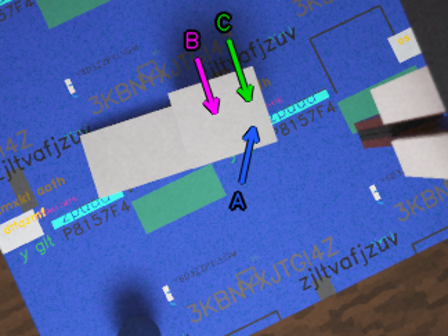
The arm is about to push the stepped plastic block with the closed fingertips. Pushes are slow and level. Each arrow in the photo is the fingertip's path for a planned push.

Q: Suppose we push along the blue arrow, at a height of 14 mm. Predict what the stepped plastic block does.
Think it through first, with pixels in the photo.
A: The push goes from (242, 181) to (253, 128).
In the photo, it goes mostly up.
The center of mass is at (205, 127).
The push's line passes right of the center of mass.
Pushing up, right of the center of mass, turns it counterclockwise.
Answer: It slides, and turns counterclockwise by about 25° (seen from above).
